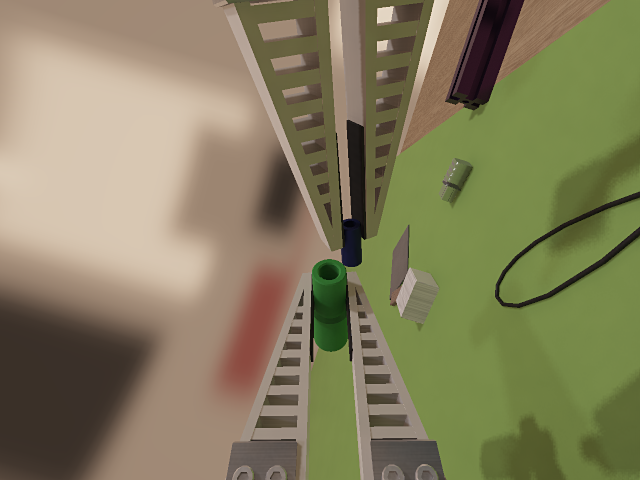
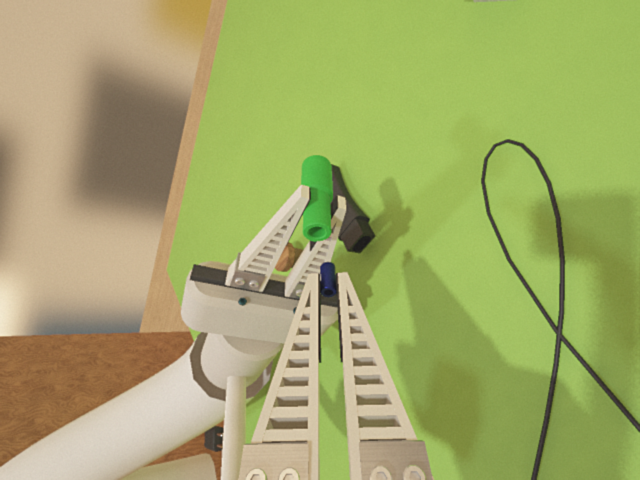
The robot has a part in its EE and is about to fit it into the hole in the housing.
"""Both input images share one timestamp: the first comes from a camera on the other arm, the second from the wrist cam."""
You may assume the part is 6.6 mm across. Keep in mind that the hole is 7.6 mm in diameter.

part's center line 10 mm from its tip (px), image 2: [328, 284]
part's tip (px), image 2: [327, 266]
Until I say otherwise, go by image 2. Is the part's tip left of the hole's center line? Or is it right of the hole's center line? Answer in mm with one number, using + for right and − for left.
4.4
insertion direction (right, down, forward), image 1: [0.04, 0.72, 0.69]
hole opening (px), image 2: [317, 233]
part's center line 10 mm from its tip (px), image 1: [350, 235]
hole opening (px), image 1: [329, 271]
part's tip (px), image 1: [351, 260]
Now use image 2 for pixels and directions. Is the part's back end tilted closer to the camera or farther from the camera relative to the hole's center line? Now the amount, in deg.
closer, 9°
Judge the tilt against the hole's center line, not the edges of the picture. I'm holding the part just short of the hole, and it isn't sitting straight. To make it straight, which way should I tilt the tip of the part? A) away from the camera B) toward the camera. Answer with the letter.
B
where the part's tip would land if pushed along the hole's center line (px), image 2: [327, 245]
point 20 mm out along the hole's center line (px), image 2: [317, 271]
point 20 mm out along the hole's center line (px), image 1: [328, 230]
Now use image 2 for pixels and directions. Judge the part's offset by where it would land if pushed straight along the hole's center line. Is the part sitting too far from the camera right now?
Yes
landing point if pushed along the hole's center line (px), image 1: [350, 284]
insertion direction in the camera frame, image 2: [-0.01, -0.78, 0.63]
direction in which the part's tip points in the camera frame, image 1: [0.10, 0.81, 0.58]
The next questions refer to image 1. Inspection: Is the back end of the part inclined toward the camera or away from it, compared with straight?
The back end is inclined 8° away from the camera.
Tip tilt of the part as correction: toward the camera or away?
As correction, the tip should be tilted 8° away from the camera.
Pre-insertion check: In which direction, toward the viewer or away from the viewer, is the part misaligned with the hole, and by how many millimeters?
Toward the viewer, 5.8 mm
